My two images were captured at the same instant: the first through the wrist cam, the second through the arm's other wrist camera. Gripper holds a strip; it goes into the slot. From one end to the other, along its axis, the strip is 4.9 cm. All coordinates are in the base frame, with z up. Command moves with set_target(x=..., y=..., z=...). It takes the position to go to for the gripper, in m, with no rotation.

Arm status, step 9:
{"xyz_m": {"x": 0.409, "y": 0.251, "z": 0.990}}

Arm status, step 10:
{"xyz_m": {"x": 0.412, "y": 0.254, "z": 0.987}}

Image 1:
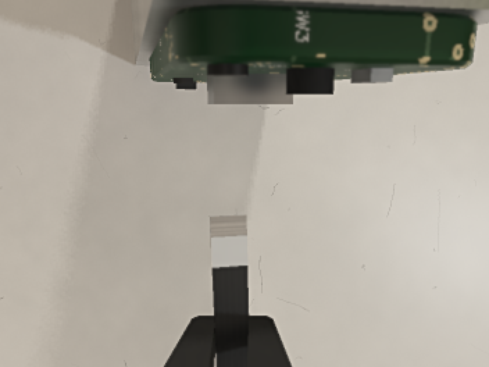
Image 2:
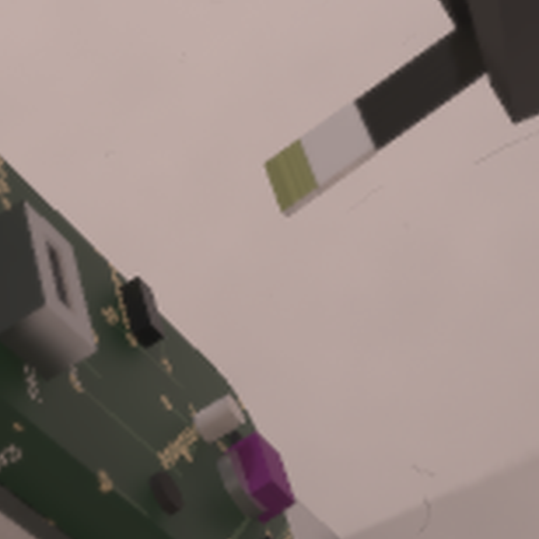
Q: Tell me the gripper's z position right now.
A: 0.987

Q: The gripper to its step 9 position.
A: set_target(x=0.409, y=0.251, z=0.990)

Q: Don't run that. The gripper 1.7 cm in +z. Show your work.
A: Now at {"x": 0.412, "y": 0.254, "z": 0.987}
Move by {"x": 0.000, "y": 0.000, "z": 0.017}
x: 0.412 + 0.000 = 0.412
y: 0.254 + 0.000 = 0.254
z: 0.987 + 0.017 = 1.004
=> set_target(x=0.412, y=0.254, z=1.004)
